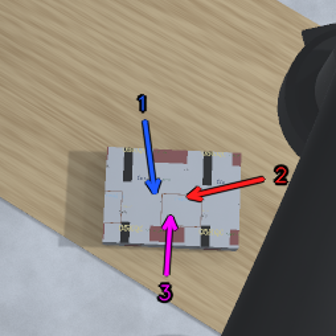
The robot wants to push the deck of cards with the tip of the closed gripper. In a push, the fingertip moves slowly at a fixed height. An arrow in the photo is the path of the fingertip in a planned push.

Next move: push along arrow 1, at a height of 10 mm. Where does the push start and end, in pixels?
From [145, 121] to [154, 191]

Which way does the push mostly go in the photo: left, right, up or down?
down

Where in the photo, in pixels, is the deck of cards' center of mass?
[171, 199]

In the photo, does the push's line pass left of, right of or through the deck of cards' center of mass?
Left of it

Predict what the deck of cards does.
It slides, and turns counterclockwise by about 25° (seen from above).
